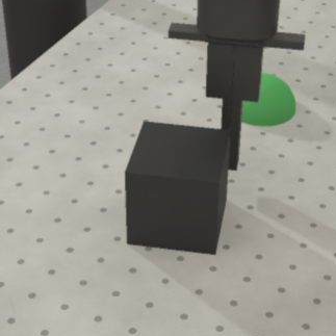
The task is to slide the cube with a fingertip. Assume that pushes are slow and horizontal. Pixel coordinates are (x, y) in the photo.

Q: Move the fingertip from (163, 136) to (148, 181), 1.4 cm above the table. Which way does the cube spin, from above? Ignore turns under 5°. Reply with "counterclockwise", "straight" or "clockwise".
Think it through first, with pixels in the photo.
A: In the photo, it goes mostly down.
The center of mass is at (179, 186). Projected to the push's height, it's at (178, 204).
The push's line passes left of the center of mass.
Pushing down, left of the center of mass, turns it counterclockwise.
Answer: counterclockwise
